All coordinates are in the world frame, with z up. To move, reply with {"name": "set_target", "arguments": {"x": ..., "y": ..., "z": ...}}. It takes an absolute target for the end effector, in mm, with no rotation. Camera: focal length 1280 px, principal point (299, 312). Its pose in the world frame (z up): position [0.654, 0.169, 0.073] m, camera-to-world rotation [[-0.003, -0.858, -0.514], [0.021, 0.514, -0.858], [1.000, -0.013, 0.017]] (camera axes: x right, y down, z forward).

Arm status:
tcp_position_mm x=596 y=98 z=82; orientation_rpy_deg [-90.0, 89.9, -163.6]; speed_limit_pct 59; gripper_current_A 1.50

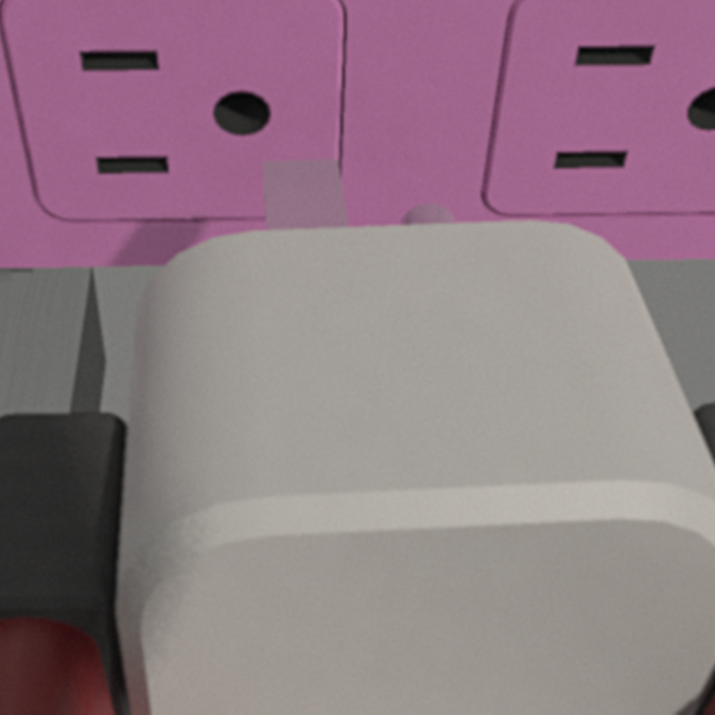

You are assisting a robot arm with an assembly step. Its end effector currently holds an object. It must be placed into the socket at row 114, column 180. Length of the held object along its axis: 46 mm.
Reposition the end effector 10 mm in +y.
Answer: {"name": "set_target", "arguments": {"x": 596, "y": 108, "z": 82}}
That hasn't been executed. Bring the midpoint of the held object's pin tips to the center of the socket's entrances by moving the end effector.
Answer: {"name": "set_target", "arguments": {"x": 600, "y": 83, "z": 66}}
